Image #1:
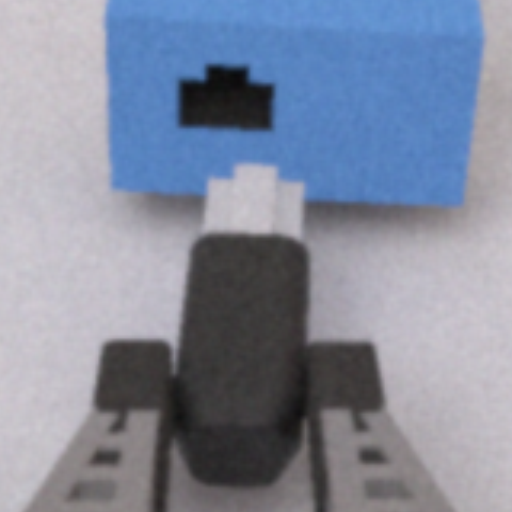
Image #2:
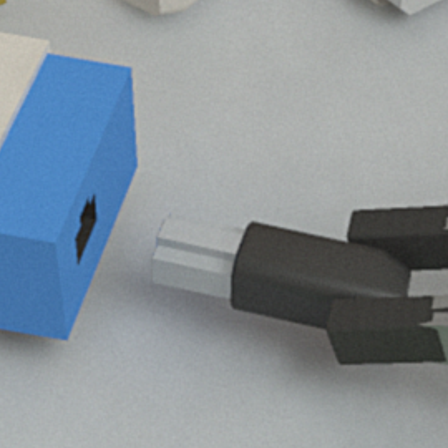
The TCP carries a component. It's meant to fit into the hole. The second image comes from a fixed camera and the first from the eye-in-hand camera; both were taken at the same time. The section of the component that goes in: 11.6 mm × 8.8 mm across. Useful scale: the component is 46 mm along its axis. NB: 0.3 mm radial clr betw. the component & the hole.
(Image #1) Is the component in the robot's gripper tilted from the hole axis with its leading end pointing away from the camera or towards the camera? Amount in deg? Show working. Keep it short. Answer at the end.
If it were straight, the component would be seen about 34° from end-on
It's seen about 36° from end-on
Its tail end leans 36 - 34 = 2° away from the camera, so its leading end points towards the camera
Answer: towards, 2 degrees
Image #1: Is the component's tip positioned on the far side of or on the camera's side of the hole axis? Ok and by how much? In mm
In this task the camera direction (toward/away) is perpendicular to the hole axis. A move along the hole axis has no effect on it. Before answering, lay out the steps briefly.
Image #1: leading end at (256, 201), hole at (226, 105)
Image #2: leading end at (160, 247), hole at (86, 229)
Let g be the gap along the axis, d the offset away from image #1's camera, and s the offset to the right in image #1
s ≈ 4.2 mm
In image #1 it looks 11.4 mm out along the axis: 0.52 g + 0.85 d - 0.02 s = 11.4
In image #2 it looks 13.7 mm out along the axis: 0.97 g + 0.18 d + 0.17 s = 13.7
Solving: g = 12.3 mm, d = 6.0 mm
Answer: far side, 6.0 mm
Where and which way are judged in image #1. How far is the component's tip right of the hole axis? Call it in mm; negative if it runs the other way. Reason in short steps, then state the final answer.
Leading end at (256, 201), hole at (226, 105)
Gap along the axis ≈ 12.4 mm
Pushed straight in, it lands at (257, 146)
Its miss has a component of 33.1 px right
Scale that way ≈ 7.81 px/mm
Offset = 33.1 / 7.81 = 4.2 mm
Answer: +4.2
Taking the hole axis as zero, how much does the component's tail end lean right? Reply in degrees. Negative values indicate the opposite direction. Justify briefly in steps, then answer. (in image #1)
Leading end at (256, 201)
30 mm back along its center line: (243, 358)
If it were straight, that would be at (252, 353)
The difference has a component of 9.4 px left
At about 8.91 px/mm, that's 9.4 / 8.91 = 1.1 mm
Its tail end leans asin(1.1 / 30) = 2° that way, so its leading end points right
Answer: -2
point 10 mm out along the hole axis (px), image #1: (224, 148)
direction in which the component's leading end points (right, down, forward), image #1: [-0.01, -0.71, 0.70]
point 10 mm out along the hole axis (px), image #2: (140, 238)
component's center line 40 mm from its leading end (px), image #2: (373, 293)
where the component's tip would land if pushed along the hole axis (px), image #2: (95, 235)
